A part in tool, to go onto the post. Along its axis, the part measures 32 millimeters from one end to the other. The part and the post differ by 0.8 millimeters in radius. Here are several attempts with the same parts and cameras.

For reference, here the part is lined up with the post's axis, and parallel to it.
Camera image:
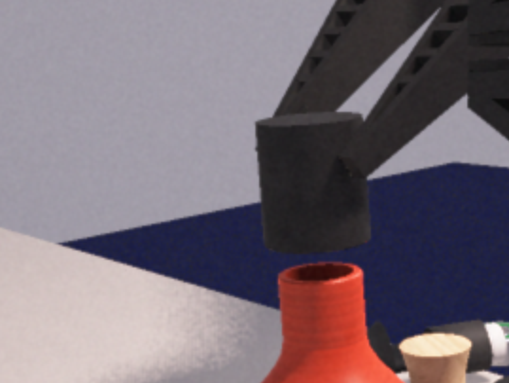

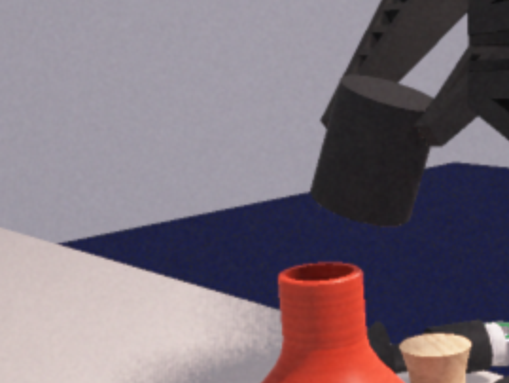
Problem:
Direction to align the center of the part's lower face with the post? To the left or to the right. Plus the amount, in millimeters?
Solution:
Left, 11.7 mm

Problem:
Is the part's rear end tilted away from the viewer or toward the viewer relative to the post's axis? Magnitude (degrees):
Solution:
Toward, 9.3 degrees

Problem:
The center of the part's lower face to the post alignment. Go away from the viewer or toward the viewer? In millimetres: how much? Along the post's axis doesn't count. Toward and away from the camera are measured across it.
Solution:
Toward, 11.1 mm

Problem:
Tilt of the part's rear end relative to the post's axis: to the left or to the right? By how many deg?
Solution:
Right, 18.6 degrees

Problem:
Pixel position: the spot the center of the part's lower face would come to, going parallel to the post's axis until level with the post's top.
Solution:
[363, 259]

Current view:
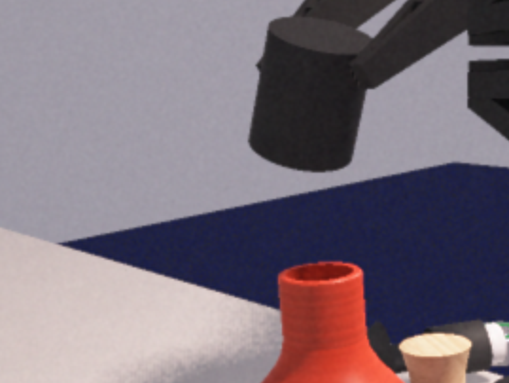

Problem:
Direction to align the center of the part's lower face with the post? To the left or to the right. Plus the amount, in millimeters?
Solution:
Right, 2.7 mm

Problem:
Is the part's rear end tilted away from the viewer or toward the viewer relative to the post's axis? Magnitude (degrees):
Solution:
Toward, 16.1 degrees

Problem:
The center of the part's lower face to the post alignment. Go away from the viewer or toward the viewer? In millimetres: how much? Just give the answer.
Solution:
Toward, 5.2 mm

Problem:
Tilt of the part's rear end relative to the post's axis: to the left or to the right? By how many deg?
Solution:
Right, 13.9 degrees

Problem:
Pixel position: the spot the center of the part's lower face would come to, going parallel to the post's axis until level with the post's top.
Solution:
[308, 268]
